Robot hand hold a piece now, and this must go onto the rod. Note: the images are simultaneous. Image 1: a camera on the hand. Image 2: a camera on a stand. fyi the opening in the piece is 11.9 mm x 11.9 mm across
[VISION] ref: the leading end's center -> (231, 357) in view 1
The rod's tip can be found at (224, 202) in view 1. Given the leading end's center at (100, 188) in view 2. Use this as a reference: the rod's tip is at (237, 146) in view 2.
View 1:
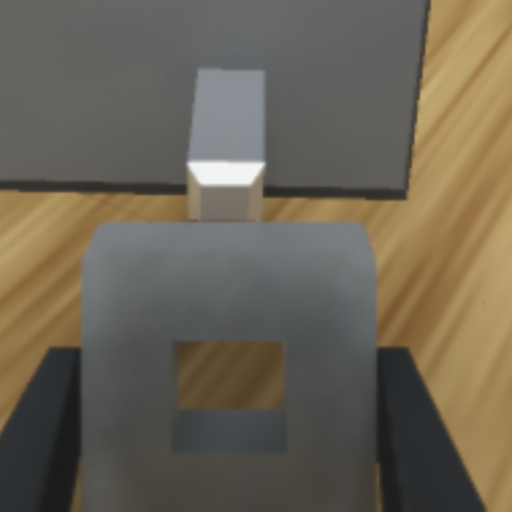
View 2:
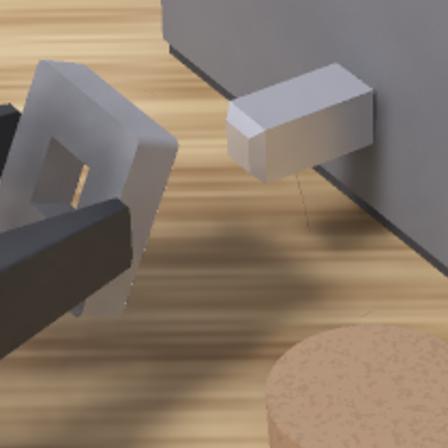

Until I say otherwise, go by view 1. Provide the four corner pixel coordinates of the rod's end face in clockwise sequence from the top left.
(200, 183), (249, 184), (248, 221), (200, 220)

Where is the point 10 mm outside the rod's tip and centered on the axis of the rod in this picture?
(221, 257)

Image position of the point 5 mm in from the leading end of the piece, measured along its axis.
(229, 381)

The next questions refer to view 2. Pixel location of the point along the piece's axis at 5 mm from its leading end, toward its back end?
(75, 186)

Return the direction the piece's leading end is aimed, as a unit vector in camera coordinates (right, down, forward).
[0.78, 0.11, 0.61]

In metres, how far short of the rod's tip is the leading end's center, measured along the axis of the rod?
0.027 m

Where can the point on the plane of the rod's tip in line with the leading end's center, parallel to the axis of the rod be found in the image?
(243, 135)

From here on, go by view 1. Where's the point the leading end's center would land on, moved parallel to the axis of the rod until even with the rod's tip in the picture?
(238, 185)

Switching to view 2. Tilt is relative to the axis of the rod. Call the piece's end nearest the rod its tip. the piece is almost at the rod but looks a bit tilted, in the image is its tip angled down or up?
its tip is angled down.

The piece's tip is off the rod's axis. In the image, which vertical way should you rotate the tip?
Up

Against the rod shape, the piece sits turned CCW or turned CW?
CCW

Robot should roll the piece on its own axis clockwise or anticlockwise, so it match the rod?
clockwise

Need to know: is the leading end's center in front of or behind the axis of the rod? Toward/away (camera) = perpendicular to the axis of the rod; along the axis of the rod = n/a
in front

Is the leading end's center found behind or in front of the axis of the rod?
in front

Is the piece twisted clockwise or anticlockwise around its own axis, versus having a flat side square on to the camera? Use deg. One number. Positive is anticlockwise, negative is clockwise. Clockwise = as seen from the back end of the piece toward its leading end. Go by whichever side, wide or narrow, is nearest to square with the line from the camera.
-24

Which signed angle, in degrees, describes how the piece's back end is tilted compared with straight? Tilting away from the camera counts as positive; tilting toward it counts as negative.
-15°

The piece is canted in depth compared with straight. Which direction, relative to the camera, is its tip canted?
Away from the camera

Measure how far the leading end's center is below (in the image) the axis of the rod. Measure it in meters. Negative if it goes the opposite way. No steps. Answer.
-0.001

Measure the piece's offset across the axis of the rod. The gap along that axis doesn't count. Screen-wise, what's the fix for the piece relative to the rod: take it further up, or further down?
Take it further down on the screen.

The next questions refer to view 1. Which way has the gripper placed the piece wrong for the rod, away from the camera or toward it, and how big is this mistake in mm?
Toward the camera, 3 mm.

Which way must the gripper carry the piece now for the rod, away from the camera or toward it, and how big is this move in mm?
Away from the camera, 3 mm.
